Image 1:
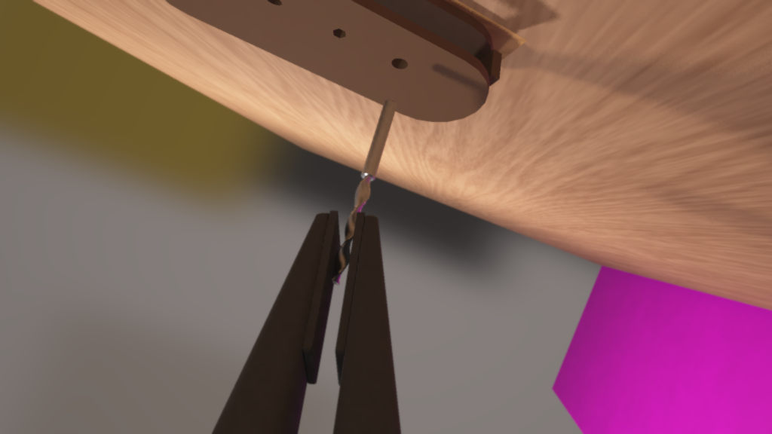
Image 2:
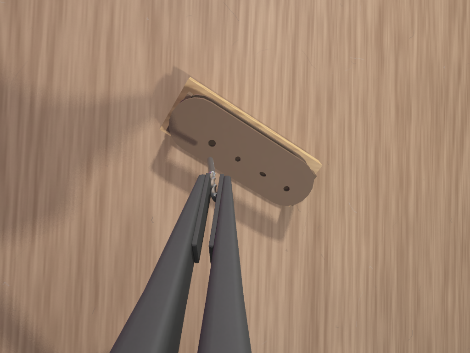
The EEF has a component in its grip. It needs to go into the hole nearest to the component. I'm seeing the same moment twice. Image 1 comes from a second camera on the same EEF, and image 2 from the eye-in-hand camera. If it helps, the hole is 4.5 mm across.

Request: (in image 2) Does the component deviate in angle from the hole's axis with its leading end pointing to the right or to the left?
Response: left

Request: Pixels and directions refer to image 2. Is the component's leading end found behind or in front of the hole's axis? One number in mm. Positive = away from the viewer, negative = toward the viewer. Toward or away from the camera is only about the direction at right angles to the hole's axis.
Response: 4

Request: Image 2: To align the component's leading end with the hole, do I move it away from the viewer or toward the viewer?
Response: toward
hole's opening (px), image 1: (399, 63)
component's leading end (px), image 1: (390, 103)
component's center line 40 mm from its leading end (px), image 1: (346, 246)
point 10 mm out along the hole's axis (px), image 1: (394, 94)
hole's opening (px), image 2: (211, 143)
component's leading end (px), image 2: (210, 159)
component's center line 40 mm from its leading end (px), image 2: (214, 190)
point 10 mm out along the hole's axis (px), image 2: (210, 148)
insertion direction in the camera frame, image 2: [-0.01, -0.38, 0.92]
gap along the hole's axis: 16 mm
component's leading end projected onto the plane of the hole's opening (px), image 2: (211, 150)
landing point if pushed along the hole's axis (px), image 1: (400, 52)

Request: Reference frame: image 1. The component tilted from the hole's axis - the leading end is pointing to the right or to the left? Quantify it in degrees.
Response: right, 6°
